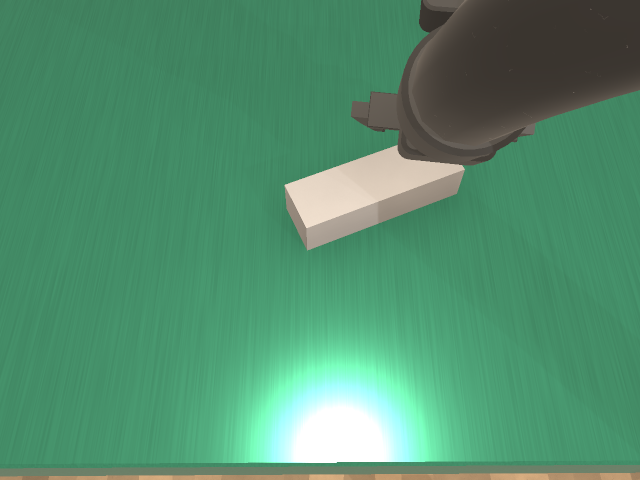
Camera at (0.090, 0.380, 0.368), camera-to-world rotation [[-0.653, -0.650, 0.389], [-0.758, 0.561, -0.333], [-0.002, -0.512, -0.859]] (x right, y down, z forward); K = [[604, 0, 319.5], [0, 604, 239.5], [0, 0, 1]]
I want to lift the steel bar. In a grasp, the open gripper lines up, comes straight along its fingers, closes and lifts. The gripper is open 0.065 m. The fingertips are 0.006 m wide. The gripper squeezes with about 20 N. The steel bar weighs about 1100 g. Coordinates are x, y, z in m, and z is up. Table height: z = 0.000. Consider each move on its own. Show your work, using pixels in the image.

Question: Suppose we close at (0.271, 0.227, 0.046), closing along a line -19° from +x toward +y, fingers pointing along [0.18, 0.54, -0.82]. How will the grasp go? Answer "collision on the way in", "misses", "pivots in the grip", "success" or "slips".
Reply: Open fingertips: (299, 147) and (336, 221)
Their height above the table: 0.046 m
Way in: clear.
Between the pads: nothing. They close 0.018 m short of it.
Answer: misses

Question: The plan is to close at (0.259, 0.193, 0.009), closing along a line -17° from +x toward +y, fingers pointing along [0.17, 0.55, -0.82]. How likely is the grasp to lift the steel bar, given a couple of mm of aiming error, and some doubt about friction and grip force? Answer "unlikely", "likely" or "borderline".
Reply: Open fingertips: (344, 165) and (384, 232)
Their height above the table: 0.009 m
Way in: clear.
The fingers overlap it by 0.027 m from their tips.
Width at the pads: 0.038 m
Once gripped, the pads press on it head-on.
Weight: about 1100 g
Center of mass: (373, 189)
The pads can hold that.
Answer: likely
